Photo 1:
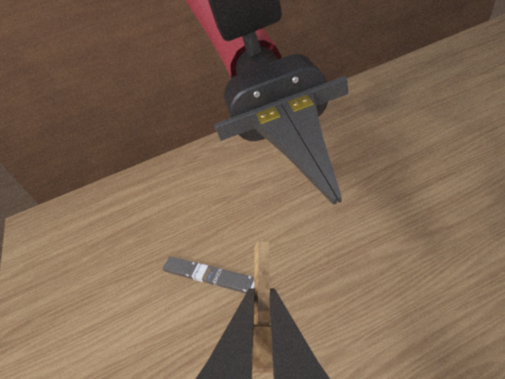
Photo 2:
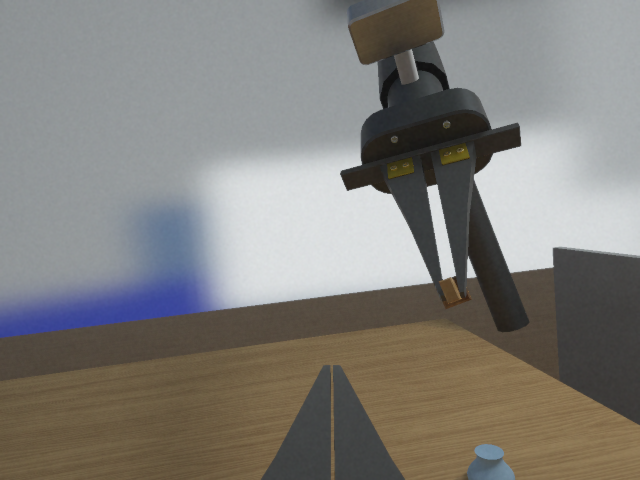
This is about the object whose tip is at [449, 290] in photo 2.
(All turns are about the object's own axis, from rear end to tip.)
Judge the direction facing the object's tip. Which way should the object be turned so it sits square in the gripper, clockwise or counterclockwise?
Clockwise
